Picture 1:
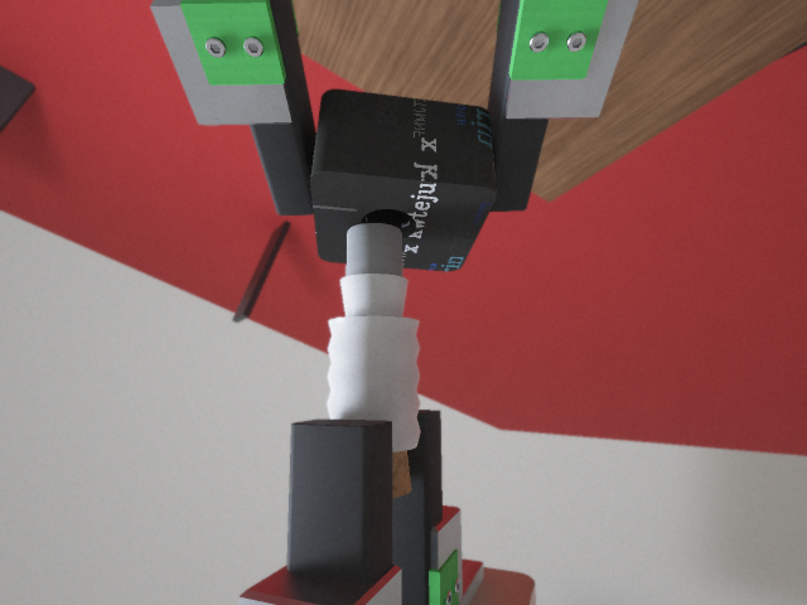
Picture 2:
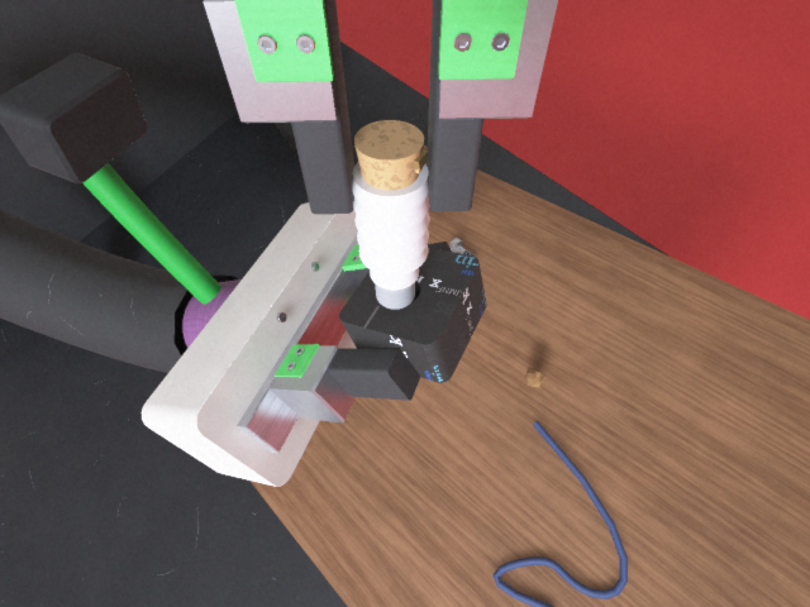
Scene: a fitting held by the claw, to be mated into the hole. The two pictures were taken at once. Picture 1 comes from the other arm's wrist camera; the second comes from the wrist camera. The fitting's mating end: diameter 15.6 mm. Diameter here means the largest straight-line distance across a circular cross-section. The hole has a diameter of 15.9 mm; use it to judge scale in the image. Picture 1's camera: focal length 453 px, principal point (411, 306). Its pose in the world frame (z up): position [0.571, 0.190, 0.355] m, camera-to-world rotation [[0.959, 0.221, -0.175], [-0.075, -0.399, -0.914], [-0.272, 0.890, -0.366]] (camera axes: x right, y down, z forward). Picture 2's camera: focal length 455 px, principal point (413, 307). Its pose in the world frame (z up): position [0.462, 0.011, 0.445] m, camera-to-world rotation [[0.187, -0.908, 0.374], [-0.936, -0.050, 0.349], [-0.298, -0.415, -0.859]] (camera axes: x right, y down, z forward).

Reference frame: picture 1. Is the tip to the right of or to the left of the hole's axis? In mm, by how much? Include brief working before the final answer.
Tip at (374, 231), hole at (388, 225)
Gap along the axis ≈ 2.6 mm
Pushed straight in, it lands at (375, 224)
Its miss has a component of 13.5 px to the left
Scale that way ≈ 3.51 px/mm
Offset = 13.5 / 3.51 = 3.8 mm
Final answer: 3.8 mm left

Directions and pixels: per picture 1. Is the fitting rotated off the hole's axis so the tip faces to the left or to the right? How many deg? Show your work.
Tip at (374, 231)
30 mm back along its center line: (374, 337)
If it were straight, that would be at (369, 331)
The difference has a component of 5.0 px to the right
At about 3.8 px/mm, that's 5.0 / 3.8 = 1.3 mm
Its rear end leans asin(1.3 / 30) = 2° that way, so its tip points to the left
Final answer: 2° left

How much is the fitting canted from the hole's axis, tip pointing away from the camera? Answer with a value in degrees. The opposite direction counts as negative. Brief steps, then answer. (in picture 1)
If it were straight, the fitting would be seen about 57° from end-on
It's seen about 72° from end-on
Its rear end leans 72 - 57 = 15° further from the camera, so its tip points nearer to the camera
Final answer: -15
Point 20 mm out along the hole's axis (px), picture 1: (386, 288)
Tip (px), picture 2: (395, 294)
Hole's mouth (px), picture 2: (401, 292)
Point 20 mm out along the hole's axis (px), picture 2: (388, 257)
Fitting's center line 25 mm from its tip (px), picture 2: (393, 250)
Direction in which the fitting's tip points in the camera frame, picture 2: [-0.01, 0.61, 0.80]
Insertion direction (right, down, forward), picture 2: [0.24, 0.64, 0.73]
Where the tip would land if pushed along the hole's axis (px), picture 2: (397, 298)
